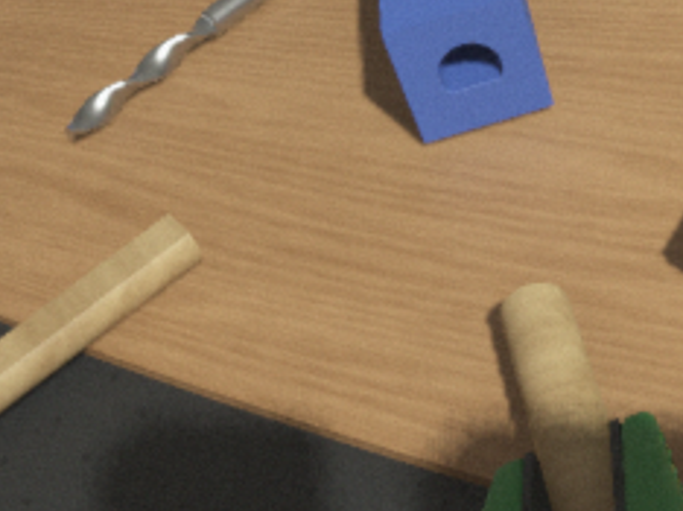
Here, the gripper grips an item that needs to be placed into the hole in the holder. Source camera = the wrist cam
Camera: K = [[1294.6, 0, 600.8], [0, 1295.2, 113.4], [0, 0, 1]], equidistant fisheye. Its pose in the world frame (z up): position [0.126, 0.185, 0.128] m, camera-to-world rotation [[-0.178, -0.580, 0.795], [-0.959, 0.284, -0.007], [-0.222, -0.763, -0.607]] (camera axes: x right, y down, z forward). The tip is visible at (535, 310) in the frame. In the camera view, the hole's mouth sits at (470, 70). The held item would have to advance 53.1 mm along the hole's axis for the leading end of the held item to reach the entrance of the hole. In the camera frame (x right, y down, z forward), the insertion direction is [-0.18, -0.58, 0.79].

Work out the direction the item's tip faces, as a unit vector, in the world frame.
[1.00, 0.07, -0.03]
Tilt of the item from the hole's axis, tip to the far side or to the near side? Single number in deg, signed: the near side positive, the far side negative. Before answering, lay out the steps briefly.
If it were straight, the item would be seen about 45° from end-on
It's seen about 43° from end-on
Its tail end leans 45 - 43 = 2° to the near side, so its tip points to the far side
So: -2
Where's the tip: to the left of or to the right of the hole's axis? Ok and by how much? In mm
3.1 mm right
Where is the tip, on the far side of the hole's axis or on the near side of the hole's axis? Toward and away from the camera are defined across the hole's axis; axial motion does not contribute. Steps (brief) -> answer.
Tip at (535, 310), hole at (470, 70)
Gap along the axis ≈ 53.1 mm
Pushed straight in, it lands at (494, 103)
Its miss has a component of 35.9 px to the far side
Scale that way ≈ 4.62 px/mm
Offset = 35.9 / 4.62 = 7.8 mm
So: far side
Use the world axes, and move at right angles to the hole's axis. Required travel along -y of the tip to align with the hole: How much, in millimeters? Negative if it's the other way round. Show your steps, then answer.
Move right ≈ -3.1 mm, along [0.00, -0.99, -0.13]
Move to the far side ≈ -7.8 mm, along [0.00, 0.13, -0.99]
y: -3.1 × -0.99 + -7.8 × 0.13 = 2.1 mm
So: -2.1
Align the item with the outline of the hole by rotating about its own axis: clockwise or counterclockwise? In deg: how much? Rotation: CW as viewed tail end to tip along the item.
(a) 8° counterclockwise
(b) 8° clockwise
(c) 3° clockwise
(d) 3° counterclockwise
b
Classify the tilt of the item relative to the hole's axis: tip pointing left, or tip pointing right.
left
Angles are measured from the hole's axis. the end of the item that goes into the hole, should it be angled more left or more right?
right
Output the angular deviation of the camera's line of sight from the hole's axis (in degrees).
34
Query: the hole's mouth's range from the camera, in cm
22.8 cm
